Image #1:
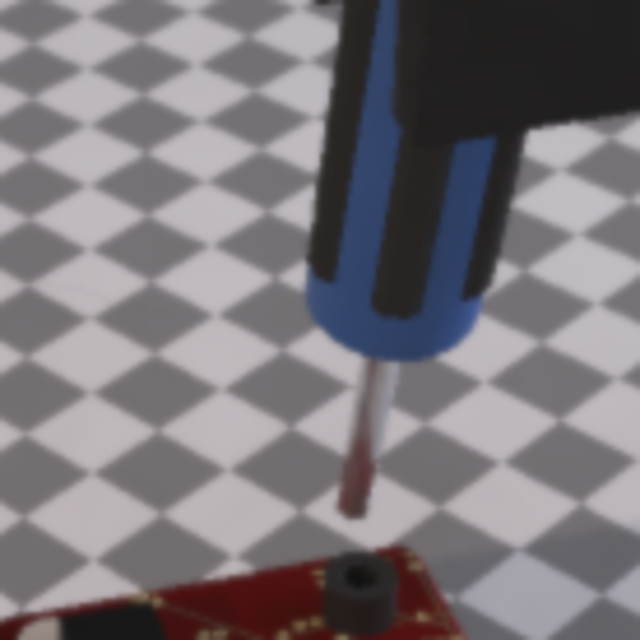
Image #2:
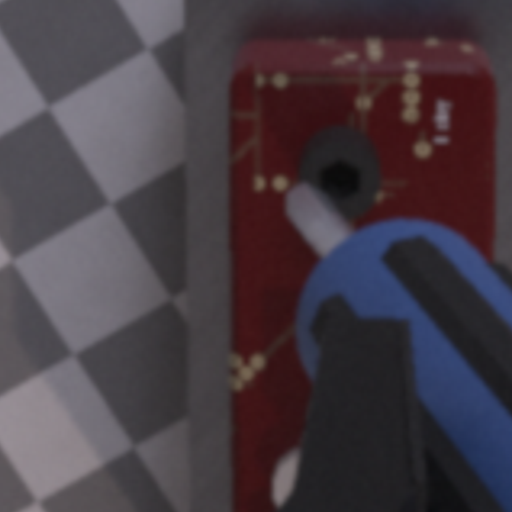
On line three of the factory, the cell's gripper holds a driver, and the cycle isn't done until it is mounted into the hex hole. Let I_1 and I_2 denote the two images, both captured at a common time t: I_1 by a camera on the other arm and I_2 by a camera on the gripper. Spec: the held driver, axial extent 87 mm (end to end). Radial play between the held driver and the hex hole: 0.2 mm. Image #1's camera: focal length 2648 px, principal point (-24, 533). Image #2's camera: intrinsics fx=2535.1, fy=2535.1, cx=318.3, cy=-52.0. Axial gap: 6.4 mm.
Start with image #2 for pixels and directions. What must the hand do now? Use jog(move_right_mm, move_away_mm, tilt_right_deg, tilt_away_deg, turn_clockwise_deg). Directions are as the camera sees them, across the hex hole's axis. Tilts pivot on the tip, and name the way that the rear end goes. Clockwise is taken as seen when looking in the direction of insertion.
jog(3.5, 0.1, -14, 0, 0)
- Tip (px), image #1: (352, 508)
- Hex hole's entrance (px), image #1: (360, 575)
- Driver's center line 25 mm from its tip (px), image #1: (381, 352)
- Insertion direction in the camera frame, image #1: [0.05, 0.77, 0.63]
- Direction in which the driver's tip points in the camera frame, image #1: [0.00, 0.61, 0.79]
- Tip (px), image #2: (303, 200)
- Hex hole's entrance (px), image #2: (339, 181)
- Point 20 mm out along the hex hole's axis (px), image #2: (341, 247)
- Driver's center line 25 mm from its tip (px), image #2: (371, 286)
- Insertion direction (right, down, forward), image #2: [0.00, -0.20, 0.98]
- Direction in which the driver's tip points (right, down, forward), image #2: [-0.24, -0.19, 0.95]
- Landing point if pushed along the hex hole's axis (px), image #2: (303, 180)
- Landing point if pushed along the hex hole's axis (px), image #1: (350, 554)
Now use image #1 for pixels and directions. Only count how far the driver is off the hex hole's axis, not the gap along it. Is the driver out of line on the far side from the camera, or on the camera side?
On the far side from the camera, 3.3 mm.
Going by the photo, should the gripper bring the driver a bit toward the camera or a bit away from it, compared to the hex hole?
A bit toward the camera, 3.3 mm.
